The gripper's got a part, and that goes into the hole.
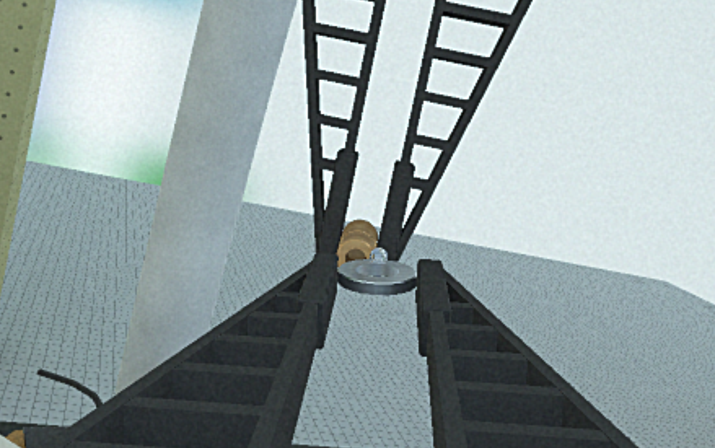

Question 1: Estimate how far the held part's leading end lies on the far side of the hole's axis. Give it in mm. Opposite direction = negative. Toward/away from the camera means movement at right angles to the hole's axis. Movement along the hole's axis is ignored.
-2.3
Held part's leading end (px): (378,256)
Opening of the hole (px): (355,258)
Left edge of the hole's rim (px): (345,257)
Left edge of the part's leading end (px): (369,254)
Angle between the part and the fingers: 1°
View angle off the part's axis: 16°
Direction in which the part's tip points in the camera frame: [0.07, -0.19, 0.98]
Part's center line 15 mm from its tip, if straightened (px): (377,273)
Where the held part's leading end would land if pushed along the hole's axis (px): (378,254)
